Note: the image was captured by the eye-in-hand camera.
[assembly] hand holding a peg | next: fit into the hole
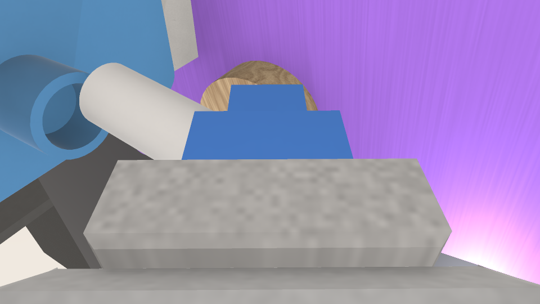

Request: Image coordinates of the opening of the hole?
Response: (76, 117)
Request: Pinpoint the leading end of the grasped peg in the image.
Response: (108, 93)
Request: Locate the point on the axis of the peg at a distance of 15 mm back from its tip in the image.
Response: (146, 114)
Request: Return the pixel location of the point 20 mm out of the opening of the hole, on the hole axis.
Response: (126, 138)
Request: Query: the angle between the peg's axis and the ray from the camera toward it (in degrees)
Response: 47
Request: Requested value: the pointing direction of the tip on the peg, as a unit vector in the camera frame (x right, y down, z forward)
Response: [-0.84, -0.44, 0.31]
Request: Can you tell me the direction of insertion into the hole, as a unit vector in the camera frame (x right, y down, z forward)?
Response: [-0.86, -0.33, 0.39]
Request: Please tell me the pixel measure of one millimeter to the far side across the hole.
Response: 3.1
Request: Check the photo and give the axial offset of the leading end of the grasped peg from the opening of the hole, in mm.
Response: 3.8
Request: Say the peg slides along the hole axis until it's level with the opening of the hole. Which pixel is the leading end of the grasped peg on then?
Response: (99, 90)
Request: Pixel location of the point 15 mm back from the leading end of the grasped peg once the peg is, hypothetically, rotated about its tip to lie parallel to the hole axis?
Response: (145, 108)
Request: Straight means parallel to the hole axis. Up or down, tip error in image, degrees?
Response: Up 6°
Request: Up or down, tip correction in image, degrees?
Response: Down 6°
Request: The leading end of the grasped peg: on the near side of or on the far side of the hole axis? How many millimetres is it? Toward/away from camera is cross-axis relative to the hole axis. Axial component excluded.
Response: 3.3 mm to the far side
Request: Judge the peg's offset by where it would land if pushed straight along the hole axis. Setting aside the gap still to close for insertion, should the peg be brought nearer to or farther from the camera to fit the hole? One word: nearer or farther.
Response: nearer
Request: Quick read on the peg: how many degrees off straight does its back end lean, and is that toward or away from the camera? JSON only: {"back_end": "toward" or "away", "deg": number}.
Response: {"back_end": "away", "deg": 5}
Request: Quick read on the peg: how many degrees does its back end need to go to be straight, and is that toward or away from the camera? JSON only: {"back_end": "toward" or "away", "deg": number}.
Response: {"back_end": "toward", "deg": 5}
